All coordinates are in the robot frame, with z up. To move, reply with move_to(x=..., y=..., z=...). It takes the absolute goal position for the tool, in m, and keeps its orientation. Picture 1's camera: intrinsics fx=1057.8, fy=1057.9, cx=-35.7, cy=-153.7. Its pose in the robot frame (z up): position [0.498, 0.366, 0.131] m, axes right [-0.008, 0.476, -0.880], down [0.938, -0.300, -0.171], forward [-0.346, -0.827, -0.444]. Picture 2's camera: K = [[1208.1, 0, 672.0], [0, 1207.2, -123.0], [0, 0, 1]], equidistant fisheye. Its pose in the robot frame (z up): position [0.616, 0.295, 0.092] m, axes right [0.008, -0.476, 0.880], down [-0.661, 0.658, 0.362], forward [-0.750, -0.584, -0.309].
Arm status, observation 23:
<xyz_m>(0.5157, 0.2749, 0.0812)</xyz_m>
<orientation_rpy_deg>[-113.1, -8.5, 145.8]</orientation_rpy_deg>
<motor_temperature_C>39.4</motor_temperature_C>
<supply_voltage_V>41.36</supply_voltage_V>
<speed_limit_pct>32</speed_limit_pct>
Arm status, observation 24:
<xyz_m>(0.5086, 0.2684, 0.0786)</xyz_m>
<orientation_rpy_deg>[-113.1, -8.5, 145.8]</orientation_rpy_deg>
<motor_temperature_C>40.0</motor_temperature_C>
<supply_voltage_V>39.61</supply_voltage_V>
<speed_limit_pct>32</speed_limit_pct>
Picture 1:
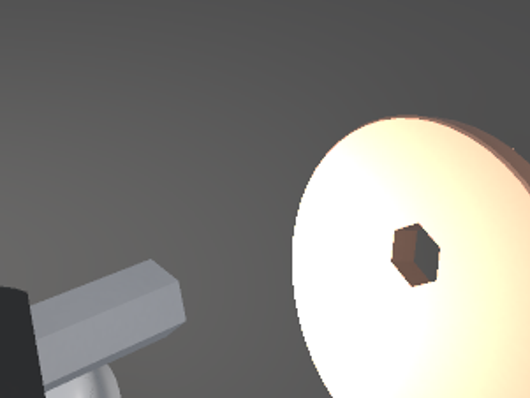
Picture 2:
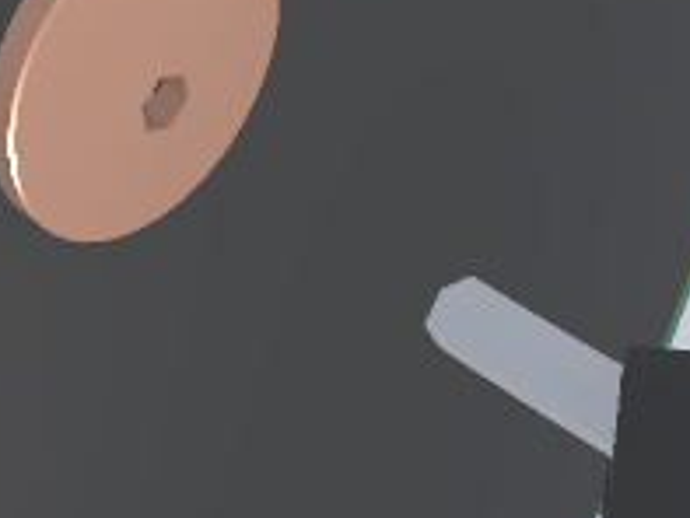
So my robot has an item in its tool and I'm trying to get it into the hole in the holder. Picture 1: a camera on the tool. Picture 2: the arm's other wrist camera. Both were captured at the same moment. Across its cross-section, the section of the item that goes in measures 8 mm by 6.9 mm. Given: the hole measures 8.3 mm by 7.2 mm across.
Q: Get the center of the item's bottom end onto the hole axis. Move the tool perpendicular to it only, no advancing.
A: move_to(x=0.5045, y=0.2647, z=0.0786)
